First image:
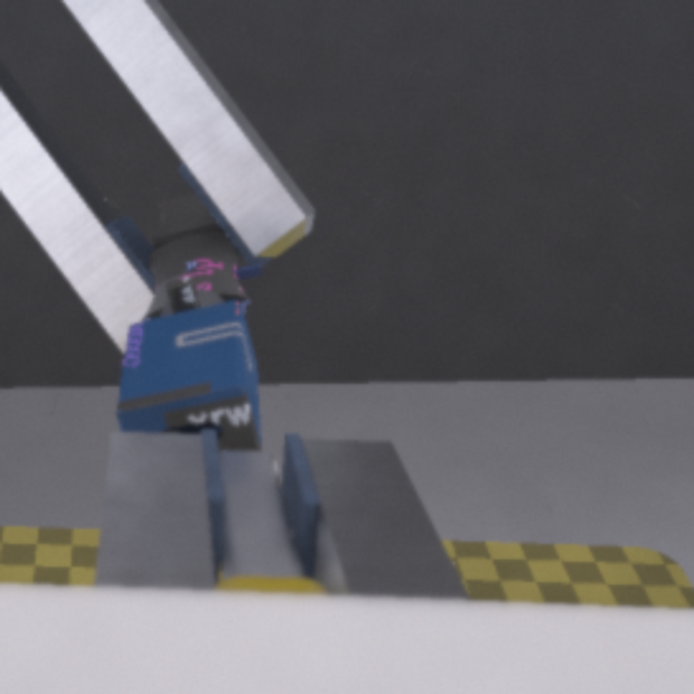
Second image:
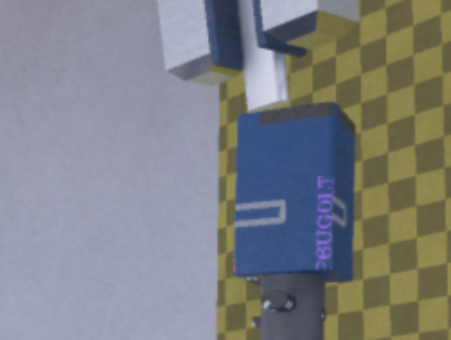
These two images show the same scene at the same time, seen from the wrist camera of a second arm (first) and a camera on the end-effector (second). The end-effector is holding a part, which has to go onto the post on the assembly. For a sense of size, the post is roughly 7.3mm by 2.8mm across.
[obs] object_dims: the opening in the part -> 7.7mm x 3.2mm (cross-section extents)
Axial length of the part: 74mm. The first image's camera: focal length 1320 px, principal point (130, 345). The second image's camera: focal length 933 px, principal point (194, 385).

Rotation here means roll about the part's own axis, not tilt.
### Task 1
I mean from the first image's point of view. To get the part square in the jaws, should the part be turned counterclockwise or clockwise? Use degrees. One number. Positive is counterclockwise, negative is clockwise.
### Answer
25

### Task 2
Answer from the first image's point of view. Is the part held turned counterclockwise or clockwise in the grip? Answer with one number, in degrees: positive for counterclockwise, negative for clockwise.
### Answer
-25

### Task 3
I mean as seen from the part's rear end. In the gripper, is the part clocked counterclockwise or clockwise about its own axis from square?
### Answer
counterclockwise

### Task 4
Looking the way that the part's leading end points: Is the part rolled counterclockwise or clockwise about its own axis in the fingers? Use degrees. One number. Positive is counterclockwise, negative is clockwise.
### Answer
25
